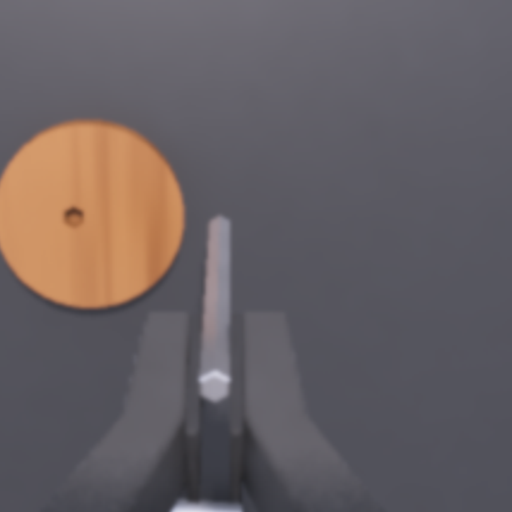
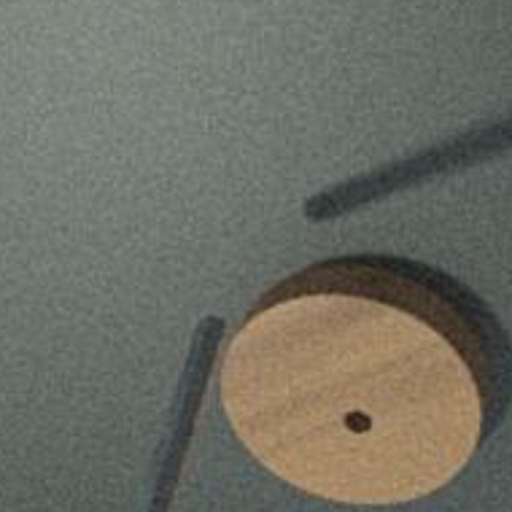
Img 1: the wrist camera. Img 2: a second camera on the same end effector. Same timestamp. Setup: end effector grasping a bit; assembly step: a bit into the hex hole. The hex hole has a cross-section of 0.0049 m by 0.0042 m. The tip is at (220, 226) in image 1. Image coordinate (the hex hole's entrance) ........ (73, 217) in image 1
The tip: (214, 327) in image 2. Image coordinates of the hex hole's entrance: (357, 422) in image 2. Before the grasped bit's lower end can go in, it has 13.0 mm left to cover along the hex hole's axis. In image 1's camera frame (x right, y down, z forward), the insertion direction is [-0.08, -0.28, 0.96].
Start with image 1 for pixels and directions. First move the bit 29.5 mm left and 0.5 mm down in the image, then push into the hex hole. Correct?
No. Tilt the bit's back end 4.8 degrees right and 3.3 degrees up in the image, pivoting on its tip. Then make that move, and push it straight in.
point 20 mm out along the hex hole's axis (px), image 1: (67, 240)
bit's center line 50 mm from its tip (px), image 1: (217, 319)
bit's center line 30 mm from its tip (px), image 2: (165, 480)
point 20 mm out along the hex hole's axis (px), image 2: (325, 511)
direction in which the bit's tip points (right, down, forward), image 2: [0.23, -0.73, 0.64]
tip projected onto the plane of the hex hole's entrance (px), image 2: (240, 273)
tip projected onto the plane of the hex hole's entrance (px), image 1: (215, 212)
